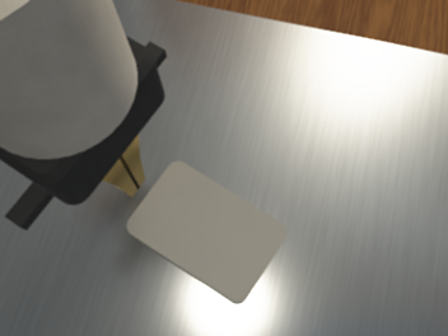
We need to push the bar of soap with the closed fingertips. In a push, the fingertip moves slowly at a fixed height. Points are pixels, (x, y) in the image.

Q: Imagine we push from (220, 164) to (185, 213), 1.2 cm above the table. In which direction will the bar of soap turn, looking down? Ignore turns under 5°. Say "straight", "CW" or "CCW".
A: CCW
